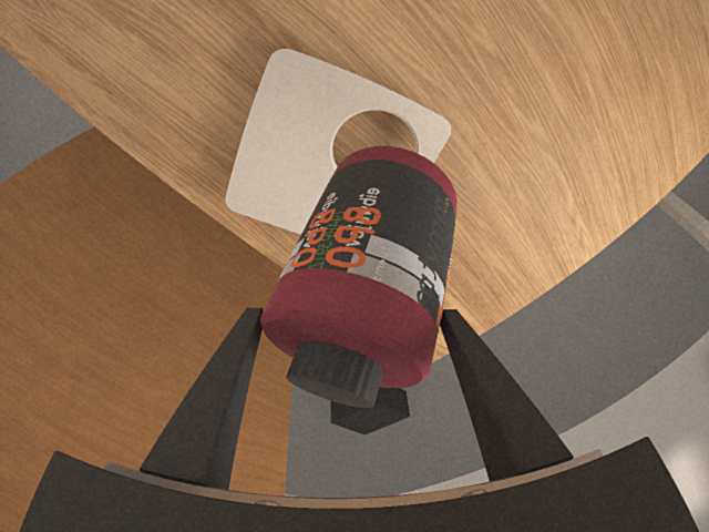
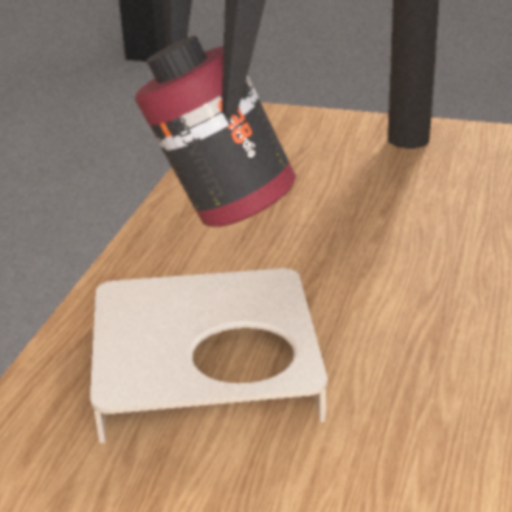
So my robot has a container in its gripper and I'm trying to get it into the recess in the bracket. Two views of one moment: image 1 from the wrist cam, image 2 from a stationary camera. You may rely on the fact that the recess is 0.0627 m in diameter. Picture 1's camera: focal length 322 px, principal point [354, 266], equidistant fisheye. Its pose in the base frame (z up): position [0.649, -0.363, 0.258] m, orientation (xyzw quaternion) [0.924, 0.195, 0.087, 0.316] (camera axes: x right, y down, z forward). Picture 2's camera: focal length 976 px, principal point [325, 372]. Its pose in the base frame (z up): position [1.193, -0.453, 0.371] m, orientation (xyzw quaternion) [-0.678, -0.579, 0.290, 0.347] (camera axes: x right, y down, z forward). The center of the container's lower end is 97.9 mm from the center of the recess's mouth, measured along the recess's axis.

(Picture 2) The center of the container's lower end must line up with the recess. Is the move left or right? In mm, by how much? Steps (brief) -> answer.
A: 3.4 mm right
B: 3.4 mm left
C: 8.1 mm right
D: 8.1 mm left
Leading end at [250, 201], recess at [243, 351]
Gap along the axis ≈ 97.9 mm
Pushed straight in, it lands at [256, 345]
Its miss has a component of 13.2 px right
Scale that way ≈ 1.63 px/mm
Offset = 13.2 / 1.63 = 8.1 mm
Answer: D

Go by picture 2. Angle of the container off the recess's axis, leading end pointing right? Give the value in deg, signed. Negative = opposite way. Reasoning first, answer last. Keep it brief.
Leading end at [250, 201]
50 mm back along its center line: [208, 120]
If it were straight, that would be at [246, 115]
The difference has a component of 38.9 px left
At about 1.89 px/mm, that's 38.9 / 1.89 = 20.6 mm
Its rear end leans asin(20.6 / 50) = 24° that way, so its leading end points right
Answer: +24

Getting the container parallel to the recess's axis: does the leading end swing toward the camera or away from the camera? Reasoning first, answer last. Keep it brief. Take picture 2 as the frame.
If it were straight, the container would be seen about 64° from end-on
It's seen about 74° from end-on
Its rear end leans 74 - 64 = 10° away from the camera, so its leading end points toward the camera
Answer: away

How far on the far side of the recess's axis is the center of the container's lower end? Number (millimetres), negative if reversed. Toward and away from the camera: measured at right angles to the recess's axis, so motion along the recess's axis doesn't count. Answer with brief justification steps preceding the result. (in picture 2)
Picture 2: leading end at [250, 201], recess at [243, 351]
Picture 1: leading end at [393, 197], recess at [374, 151]
Let g be the gap along the axis, d the offset away from picture 2's camera, and s the offset to the right in picture 2
s ≈ 8.1 mm
In picture 2 it looks 83.2 mm out along the axis: 0.82 g + 0.57 d = 83.2
In picture 1 it looks 22.6 mm out along the axis: 0.32 g - 0.68 d - 0.66 s = 22.6
Solving: g = 98.0 mm, d = 5.0 mm
Answer: +5.0
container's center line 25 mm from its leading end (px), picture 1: [380, 237]
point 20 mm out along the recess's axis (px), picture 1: [377, 160]
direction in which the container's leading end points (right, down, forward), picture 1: [0.29, -0.79, 0.53]
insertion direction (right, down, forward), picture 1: [-0.04, -0.62, 0.78]
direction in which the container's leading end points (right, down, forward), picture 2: [0.41, 0.79, 0.45]
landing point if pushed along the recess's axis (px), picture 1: [374, 139]
